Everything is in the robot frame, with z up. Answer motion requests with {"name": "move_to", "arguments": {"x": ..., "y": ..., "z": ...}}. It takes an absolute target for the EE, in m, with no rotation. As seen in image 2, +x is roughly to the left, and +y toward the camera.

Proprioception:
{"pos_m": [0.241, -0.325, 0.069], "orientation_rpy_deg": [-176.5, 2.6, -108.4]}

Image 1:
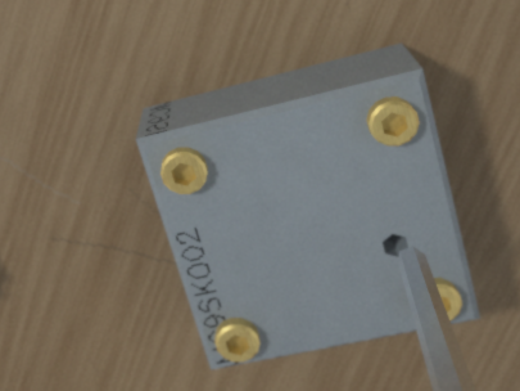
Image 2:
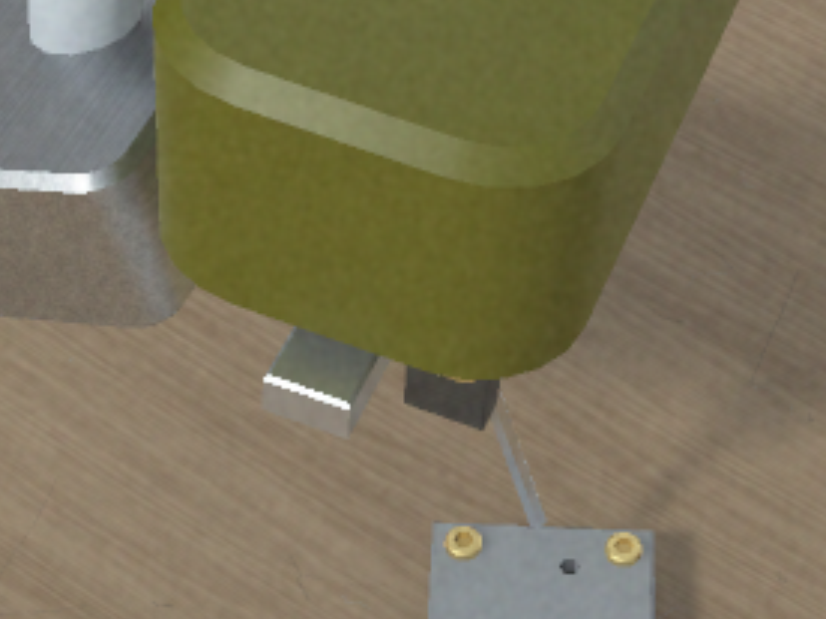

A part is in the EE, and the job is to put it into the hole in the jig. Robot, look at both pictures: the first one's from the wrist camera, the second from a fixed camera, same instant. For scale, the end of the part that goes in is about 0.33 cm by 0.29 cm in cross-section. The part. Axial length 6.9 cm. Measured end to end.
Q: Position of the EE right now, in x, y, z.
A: [0.241, -0.325, 0.069]
